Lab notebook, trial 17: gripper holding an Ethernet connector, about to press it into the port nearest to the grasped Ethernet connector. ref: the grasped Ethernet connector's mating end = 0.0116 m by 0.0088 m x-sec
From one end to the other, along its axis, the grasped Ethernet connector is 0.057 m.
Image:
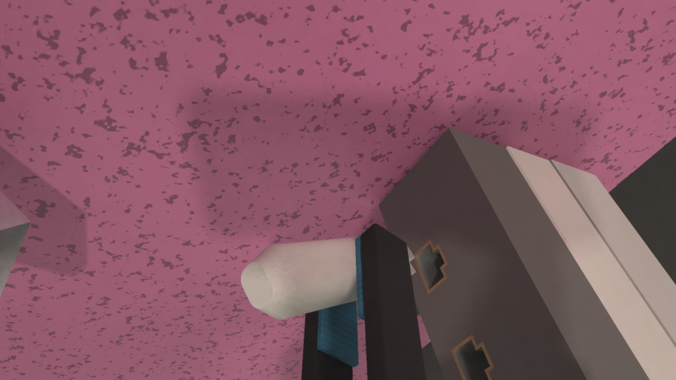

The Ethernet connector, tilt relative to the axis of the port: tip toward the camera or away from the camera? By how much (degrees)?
20 degrees away

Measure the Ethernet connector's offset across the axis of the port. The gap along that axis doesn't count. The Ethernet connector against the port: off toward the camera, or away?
toward the camera

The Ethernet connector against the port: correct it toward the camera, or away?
away

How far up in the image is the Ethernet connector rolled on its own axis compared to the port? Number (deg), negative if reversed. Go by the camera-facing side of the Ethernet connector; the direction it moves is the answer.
-1

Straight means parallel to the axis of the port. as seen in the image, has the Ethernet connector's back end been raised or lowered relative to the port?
it's been lowered.
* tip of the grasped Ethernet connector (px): x=397, y=260
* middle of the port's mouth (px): x=429, y=266
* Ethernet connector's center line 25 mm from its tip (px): x=346, y=269
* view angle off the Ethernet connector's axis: 31 degrees
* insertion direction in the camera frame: [0.82, 0.18, 0.55]
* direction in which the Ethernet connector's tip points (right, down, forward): [0.60, 0.02, 0.80]
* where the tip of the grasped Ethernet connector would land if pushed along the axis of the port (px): x=431, y=265
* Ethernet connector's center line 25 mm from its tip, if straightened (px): x=325, y=250
